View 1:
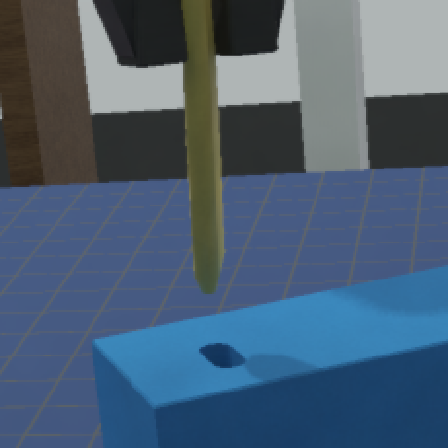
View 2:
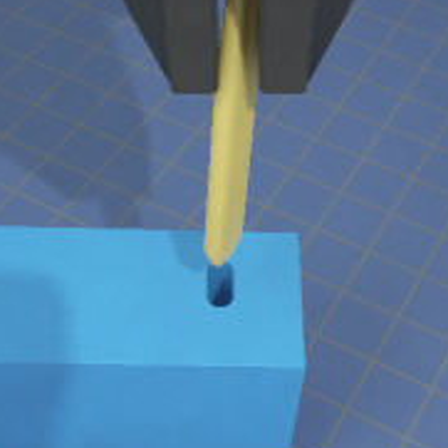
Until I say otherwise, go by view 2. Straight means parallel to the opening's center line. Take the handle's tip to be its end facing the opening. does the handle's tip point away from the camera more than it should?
no
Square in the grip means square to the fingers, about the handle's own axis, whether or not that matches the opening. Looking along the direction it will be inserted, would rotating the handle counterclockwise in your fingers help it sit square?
Yes
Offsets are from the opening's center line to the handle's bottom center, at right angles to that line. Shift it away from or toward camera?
Away
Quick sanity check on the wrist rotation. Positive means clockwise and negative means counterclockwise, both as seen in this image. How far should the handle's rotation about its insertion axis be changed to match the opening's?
-28°
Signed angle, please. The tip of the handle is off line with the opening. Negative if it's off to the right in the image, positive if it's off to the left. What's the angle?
2°
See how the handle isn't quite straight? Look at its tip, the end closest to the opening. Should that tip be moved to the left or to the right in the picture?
Right
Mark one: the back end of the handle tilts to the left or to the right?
right
